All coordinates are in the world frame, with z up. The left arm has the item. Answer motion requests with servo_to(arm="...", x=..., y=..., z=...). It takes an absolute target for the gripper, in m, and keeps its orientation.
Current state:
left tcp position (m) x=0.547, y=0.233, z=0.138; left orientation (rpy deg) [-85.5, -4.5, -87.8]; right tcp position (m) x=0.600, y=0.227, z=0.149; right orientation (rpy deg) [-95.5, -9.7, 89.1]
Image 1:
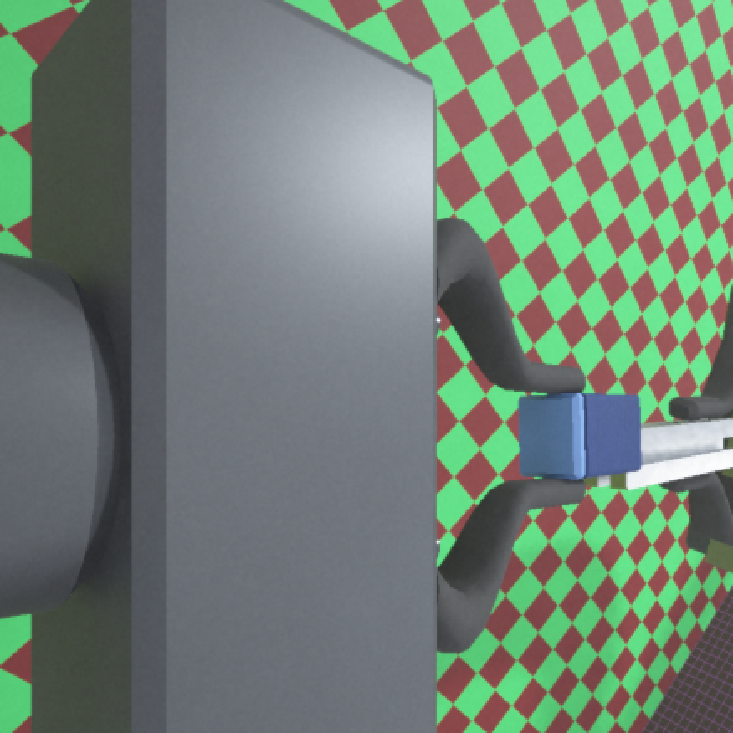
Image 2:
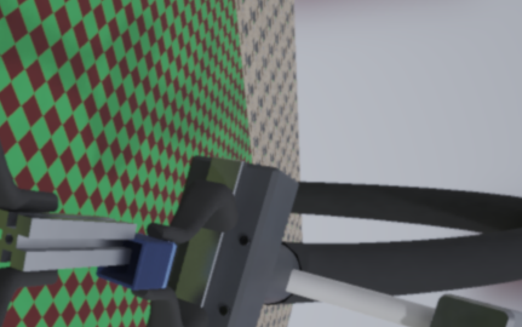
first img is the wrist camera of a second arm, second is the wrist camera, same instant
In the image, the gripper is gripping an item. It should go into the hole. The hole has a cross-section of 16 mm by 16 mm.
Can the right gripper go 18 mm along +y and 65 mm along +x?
servo_to(arm="right", x=0.665, y=0.245, z=0.149)
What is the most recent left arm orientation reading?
[-85.5, -4.5, -87.8]
